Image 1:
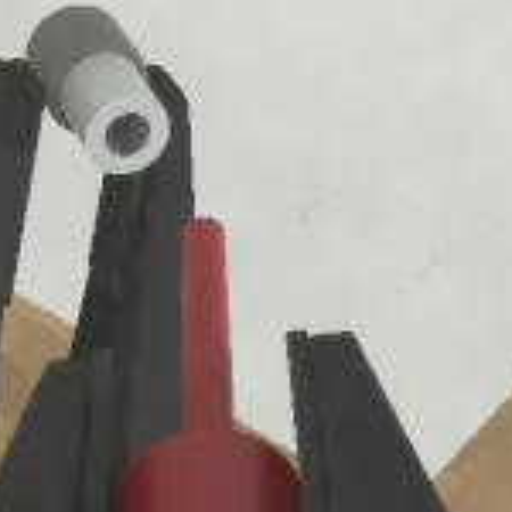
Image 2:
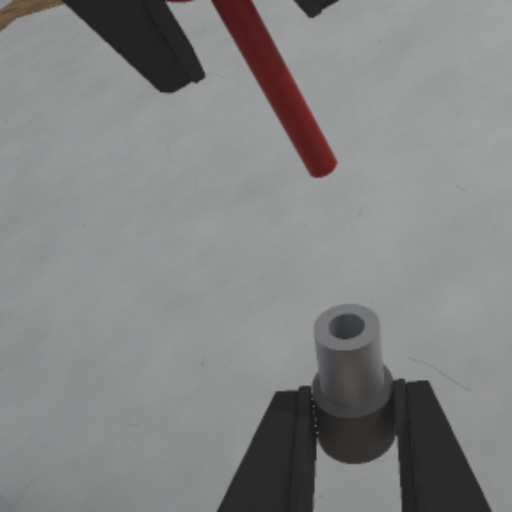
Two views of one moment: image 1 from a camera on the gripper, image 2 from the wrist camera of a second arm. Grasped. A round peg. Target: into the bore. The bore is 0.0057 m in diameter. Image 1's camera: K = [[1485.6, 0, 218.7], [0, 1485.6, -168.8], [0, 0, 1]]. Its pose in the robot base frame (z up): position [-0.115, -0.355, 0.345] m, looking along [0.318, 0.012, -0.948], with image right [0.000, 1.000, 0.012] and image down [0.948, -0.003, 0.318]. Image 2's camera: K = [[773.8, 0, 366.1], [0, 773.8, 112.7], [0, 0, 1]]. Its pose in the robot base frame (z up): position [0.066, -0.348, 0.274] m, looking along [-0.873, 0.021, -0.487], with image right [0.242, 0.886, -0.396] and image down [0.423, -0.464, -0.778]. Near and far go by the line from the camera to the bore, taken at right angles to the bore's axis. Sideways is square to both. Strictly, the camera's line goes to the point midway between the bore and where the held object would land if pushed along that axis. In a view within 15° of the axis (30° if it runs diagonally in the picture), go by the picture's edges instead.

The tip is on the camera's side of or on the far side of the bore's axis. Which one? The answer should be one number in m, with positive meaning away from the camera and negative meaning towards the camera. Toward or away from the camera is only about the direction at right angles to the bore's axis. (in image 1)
-0.0032
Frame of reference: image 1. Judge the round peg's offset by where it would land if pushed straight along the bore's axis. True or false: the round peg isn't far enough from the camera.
True
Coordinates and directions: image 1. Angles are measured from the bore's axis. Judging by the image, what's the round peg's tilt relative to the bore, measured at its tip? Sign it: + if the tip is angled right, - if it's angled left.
19.0°
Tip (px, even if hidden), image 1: (203, 232)
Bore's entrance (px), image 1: (127, 134)
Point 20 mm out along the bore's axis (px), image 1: (185, 225)
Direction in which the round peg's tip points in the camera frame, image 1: [-0.03, -0.38, 0.92]
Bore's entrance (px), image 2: (346, 326)
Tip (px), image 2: (324, 168)
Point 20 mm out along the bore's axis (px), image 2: (336, 219)
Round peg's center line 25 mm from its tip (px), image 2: (246, 27)
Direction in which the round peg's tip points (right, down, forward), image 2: [0.36, 0.76, 0.54]
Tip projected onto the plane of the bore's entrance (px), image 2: (339, 312)
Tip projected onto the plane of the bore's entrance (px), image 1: (123, 109)
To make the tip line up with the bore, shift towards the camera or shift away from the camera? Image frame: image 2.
Towards
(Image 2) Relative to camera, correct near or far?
Near
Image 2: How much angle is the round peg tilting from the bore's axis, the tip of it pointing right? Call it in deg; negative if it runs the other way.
+18.5
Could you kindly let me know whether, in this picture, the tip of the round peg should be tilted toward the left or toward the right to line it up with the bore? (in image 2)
The tip should be tilted toward the left.
